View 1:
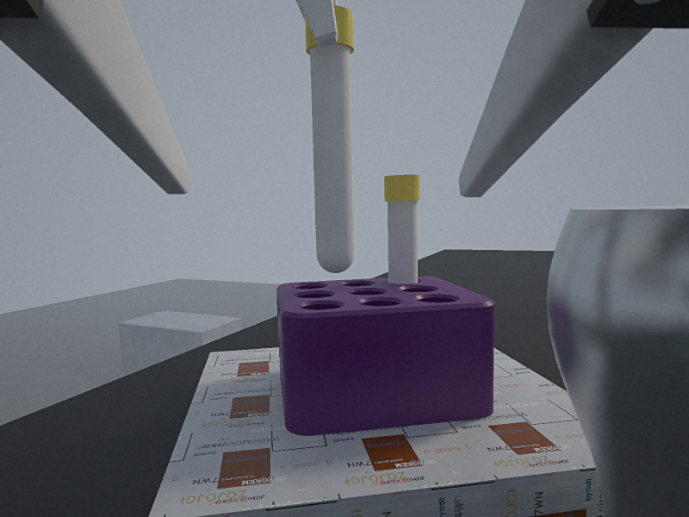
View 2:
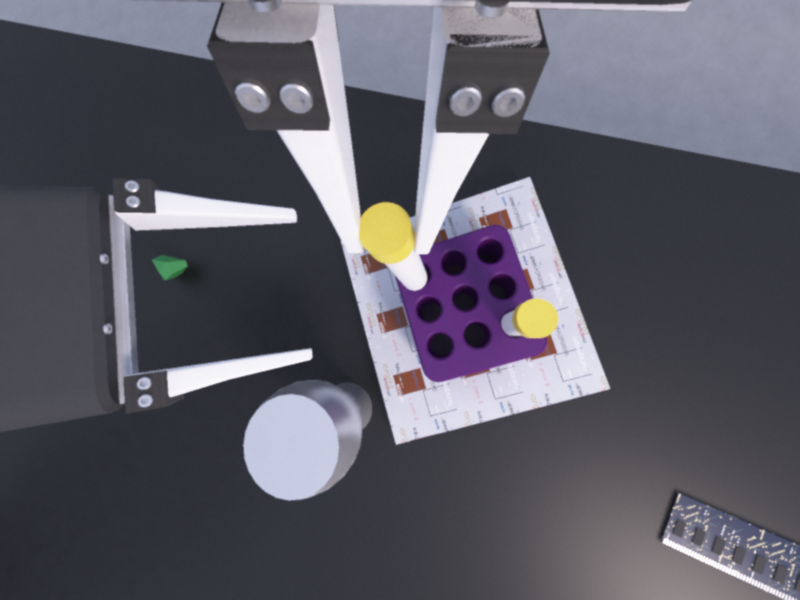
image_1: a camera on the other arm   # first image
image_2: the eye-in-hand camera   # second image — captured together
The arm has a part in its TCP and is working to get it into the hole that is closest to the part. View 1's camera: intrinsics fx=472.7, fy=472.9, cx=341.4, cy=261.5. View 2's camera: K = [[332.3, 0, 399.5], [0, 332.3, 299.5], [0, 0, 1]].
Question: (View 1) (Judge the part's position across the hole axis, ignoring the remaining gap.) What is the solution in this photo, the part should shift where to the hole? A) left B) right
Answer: A

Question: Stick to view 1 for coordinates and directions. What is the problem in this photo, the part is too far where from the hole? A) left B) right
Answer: B

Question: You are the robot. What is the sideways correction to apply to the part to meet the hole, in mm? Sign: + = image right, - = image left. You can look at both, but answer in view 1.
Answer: -7.1 mm

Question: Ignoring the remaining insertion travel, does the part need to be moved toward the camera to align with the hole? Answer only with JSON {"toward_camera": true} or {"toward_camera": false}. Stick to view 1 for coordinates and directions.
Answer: {"toward_camera": false}
